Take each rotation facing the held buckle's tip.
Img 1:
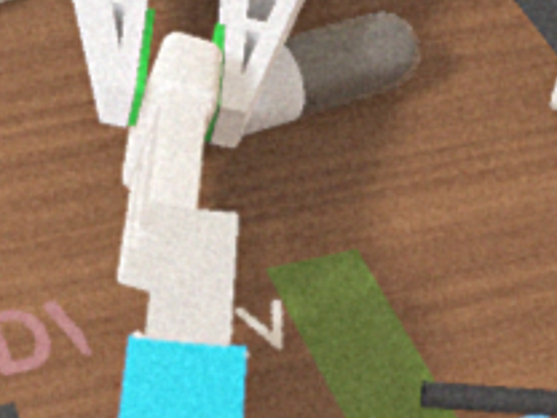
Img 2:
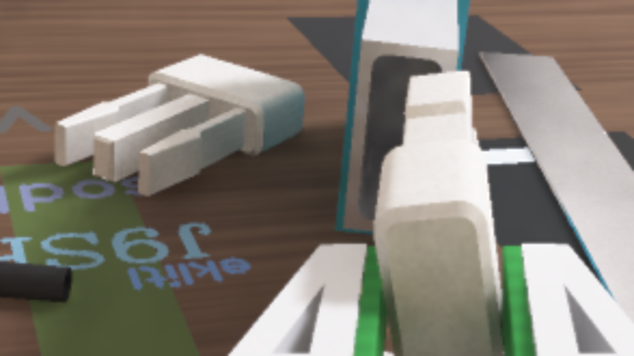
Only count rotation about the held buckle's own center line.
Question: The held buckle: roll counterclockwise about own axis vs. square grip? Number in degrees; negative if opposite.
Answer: -7

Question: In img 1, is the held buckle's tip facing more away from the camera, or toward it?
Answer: toward
